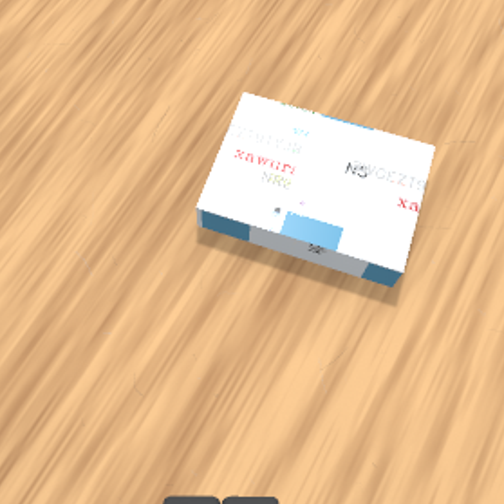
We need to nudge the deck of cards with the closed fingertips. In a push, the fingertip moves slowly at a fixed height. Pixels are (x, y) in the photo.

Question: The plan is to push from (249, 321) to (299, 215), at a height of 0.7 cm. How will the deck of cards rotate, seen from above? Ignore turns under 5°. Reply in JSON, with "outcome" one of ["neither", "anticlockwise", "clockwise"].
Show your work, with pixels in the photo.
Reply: In the photo, it goes mostly up.
The center of mass is at (315, 186).
The push's line passes through the center of mass.
Pushing up, through the center of mass, slides it with almost no turn.
Answer: {"outcome": "neither"}
